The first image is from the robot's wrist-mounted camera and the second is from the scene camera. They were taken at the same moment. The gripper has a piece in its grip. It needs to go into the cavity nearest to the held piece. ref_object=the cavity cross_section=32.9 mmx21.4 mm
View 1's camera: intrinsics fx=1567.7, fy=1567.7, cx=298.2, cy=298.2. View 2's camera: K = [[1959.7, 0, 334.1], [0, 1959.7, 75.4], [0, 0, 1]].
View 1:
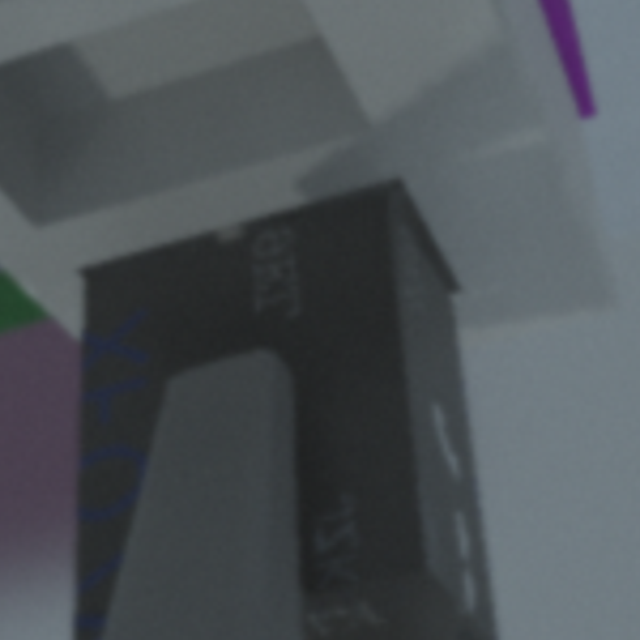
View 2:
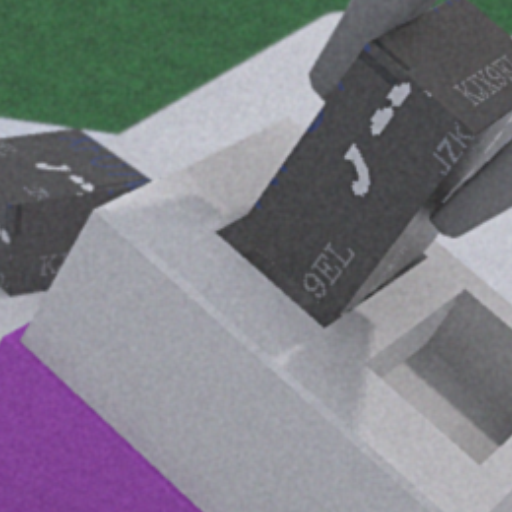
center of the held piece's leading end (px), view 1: [272, 291]
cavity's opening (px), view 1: [274, 280]
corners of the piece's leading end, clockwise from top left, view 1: [83, 282], [386, 191], [453, 300], [174, 377]
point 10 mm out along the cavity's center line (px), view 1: [281, 368]
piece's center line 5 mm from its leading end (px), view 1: [274, 334]
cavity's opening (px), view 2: [325, 245]
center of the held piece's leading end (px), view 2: [335, 240]
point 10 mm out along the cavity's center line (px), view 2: [356, 196]
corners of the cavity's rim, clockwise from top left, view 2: [214, 232], [326, 170], [428, 257], [324, 328]
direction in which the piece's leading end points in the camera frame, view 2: [-0.50, 0.72, 0.48]
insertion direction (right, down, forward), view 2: [-0.46, 0.75, 0.47]
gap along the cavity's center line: 1.8 mm
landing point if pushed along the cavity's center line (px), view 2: [329, 248]
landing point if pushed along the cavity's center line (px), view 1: [270, 276]
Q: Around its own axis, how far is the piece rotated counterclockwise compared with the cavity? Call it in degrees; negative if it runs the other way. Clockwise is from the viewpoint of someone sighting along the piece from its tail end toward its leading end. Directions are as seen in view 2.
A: +2
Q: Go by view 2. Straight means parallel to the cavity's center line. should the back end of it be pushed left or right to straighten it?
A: left
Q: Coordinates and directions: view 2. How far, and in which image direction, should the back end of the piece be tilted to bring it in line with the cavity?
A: 3° to the left
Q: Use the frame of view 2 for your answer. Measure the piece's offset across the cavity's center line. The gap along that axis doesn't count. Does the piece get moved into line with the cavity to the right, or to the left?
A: left
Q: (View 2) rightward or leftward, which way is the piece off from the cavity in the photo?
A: rightward
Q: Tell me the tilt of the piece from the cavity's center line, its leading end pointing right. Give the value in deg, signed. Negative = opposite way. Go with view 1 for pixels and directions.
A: +1
